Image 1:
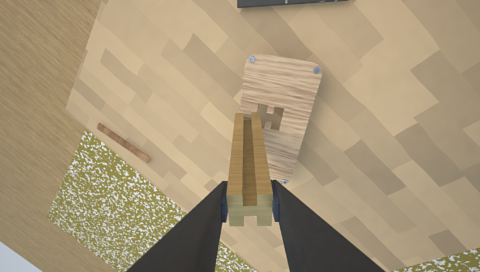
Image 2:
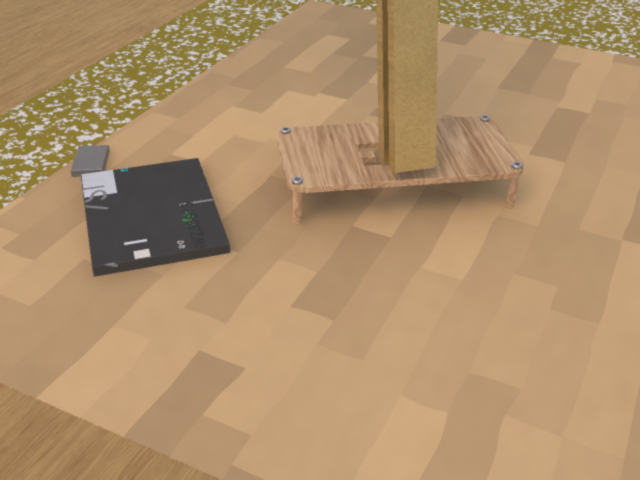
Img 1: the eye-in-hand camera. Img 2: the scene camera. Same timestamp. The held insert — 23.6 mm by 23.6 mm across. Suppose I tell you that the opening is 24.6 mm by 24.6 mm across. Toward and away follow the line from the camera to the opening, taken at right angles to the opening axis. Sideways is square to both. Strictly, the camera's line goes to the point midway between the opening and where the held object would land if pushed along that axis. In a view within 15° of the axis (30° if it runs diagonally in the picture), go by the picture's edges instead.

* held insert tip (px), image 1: [247, 123]
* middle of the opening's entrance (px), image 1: [268, 117]
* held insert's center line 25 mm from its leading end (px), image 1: [247, 135]
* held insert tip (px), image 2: [406, 164]
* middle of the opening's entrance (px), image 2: [381, 152]
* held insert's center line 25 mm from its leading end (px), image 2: [406, 119]
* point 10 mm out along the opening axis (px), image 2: [382, 137]
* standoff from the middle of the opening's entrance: 3 mm
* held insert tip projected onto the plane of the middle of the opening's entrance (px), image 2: [406, 169]
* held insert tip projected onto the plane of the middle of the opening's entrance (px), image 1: [248, 122]
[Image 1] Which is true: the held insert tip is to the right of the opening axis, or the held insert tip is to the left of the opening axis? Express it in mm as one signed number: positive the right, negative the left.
-16
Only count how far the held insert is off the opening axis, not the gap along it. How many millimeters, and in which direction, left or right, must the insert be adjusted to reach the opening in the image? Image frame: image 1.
16 mm, right
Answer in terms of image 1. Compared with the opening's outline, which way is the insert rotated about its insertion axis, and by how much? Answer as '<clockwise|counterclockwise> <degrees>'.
counterclockwise 9
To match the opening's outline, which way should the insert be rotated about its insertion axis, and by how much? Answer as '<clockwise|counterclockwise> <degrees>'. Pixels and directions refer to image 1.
clockwise 9
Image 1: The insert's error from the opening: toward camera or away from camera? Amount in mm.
Away from camera, 14 mm.
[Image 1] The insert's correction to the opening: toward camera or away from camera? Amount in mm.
Toward camera, 14 mm.
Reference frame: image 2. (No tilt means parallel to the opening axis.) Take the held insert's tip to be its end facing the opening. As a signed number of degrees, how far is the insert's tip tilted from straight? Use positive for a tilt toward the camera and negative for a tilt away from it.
+14°
